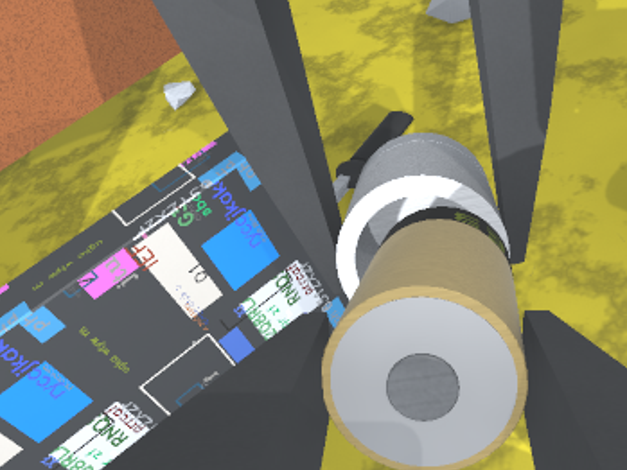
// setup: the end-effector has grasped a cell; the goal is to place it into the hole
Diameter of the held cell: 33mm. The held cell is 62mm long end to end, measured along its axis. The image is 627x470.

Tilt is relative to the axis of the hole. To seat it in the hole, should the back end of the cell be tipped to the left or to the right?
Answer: right
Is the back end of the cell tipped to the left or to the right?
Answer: left
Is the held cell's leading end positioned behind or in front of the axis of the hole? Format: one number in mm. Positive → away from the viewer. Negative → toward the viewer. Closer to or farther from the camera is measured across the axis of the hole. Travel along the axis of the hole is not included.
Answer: -1
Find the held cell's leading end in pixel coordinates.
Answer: (443, 273)
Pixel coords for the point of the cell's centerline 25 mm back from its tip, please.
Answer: (436, 308)
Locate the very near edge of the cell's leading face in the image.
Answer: (441, 206)
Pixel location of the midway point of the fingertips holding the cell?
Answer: (426, 350)
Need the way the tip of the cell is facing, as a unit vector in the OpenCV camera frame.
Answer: [0.06, -0.34, 0.94]
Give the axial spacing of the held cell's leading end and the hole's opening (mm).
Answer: 11
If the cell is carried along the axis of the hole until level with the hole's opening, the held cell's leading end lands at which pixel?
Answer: (441, 257)
